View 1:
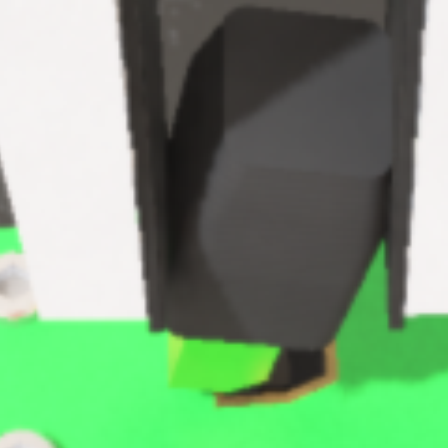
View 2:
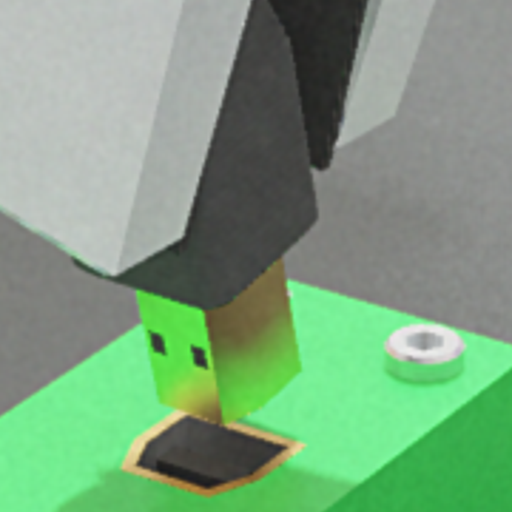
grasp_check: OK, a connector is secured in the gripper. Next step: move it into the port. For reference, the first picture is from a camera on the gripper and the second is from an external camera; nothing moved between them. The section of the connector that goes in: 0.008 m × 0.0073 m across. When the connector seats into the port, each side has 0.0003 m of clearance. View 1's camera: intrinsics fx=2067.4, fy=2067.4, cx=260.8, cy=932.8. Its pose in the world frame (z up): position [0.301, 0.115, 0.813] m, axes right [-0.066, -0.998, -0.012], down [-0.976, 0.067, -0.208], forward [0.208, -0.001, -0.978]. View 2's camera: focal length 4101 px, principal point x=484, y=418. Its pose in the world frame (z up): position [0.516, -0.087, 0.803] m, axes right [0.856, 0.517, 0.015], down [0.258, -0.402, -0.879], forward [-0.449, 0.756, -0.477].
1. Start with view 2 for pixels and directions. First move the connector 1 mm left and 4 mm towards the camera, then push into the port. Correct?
No. Swing the connector's back end 7.8° right and 8.8° away from the camera, pivoting on its tip. Roll it 3.3° counterclockwise, as seen from its back end. Then make that move, and push it straight in.
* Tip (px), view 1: x=216, y=342
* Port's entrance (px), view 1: x=272, y=342
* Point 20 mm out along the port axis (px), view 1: x=270, y=194
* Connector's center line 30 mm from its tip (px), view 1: x=302, y=109
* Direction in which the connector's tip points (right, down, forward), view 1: [-0.19, 0.19, 0.96]
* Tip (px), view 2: x=224, y=387
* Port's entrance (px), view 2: x=204, y=454
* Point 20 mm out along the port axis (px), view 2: x=199, y=184
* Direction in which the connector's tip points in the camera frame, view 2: [0.11, 0.78, 0.61]
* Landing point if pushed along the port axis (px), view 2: x=224, y=424
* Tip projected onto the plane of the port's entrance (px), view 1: x=217, y=361
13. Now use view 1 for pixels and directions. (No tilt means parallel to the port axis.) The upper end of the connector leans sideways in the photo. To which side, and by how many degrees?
Right, 11.8°
